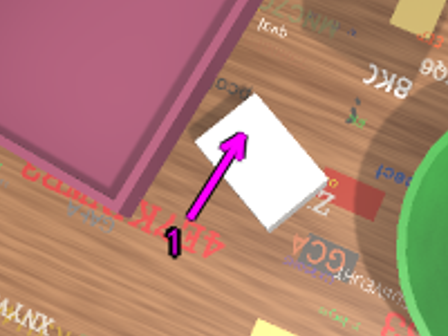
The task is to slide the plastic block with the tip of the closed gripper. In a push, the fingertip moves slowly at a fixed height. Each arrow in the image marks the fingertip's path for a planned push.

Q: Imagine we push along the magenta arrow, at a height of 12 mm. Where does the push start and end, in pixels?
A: From [190, 216] to [241, 137]

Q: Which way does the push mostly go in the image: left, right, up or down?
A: up

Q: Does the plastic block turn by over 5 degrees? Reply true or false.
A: true
